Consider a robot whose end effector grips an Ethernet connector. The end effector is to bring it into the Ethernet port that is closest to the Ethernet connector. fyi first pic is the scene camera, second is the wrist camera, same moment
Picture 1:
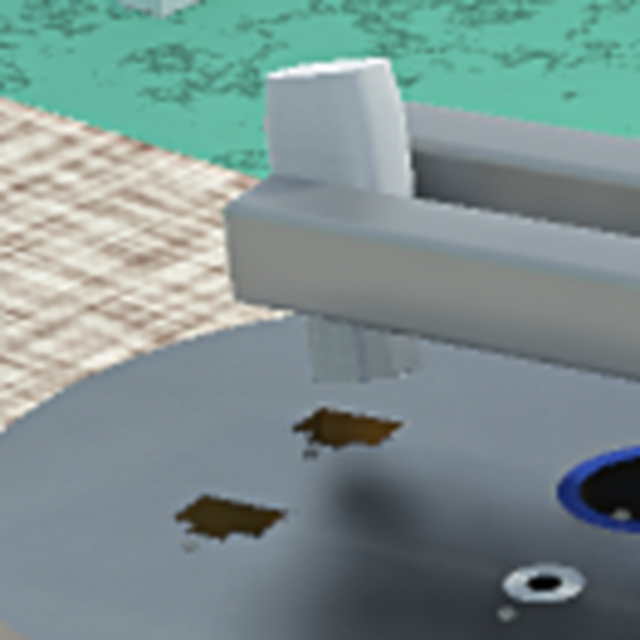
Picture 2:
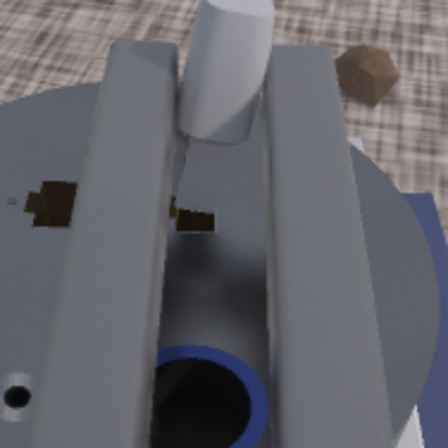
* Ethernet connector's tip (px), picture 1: (368, 374)
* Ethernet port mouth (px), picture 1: (348, 427)
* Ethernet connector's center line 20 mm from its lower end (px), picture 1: (346, 210)
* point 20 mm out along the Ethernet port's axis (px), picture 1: (336, 276)
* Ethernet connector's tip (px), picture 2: (194, 192)
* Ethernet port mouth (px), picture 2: (195, 207)
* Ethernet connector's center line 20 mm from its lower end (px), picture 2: (217, 94)
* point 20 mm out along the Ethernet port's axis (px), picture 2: (195, 127)
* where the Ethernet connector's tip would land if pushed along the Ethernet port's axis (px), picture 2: (194, 221)
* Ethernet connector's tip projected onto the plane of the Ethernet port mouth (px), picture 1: (372, 432)
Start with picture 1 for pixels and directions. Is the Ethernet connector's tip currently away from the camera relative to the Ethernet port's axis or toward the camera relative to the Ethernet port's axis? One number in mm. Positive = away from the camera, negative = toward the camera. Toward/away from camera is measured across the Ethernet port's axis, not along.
-2
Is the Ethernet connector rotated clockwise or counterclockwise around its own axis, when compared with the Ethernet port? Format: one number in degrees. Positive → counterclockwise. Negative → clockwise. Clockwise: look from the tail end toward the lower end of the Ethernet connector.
-1
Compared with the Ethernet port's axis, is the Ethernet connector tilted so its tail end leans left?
yes
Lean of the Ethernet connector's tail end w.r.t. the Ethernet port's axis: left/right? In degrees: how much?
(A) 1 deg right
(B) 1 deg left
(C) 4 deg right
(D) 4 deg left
D
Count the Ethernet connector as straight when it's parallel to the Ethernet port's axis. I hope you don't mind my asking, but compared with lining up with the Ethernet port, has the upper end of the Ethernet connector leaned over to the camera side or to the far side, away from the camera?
Far side
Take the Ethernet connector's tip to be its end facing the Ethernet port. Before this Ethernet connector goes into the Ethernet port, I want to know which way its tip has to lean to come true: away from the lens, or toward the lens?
Away from the lens
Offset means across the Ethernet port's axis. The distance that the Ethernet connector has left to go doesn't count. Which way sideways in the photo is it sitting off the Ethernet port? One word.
right
